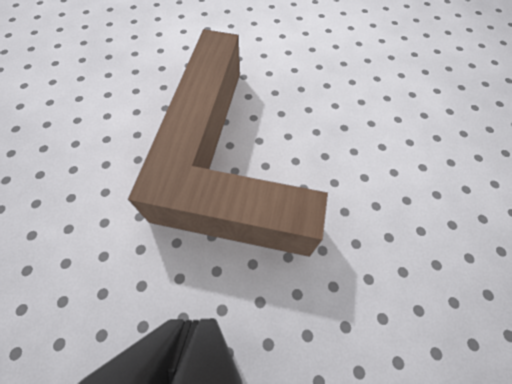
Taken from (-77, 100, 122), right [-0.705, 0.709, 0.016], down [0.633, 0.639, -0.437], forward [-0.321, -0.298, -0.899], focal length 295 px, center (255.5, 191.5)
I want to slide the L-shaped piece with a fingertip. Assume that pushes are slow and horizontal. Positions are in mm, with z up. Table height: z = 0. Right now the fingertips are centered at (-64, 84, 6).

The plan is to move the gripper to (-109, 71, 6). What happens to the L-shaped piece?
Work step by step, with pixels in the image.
The push goes from (192, 328) to (255, 219).
In the image, it goes mostly up.
The center of mass is at (214, 151). Projected to the push's height, it's at (216, 159).
The push's line passes right of the center of mass.
Pushing up, right of the center of mass, turns it counterclockwise.
Answer: It slides, and turns counterclockwise by about 10° (seen from above).

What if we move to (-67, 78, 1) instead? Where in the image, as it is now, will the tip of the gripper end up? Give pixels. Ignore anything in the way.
(189, 310)
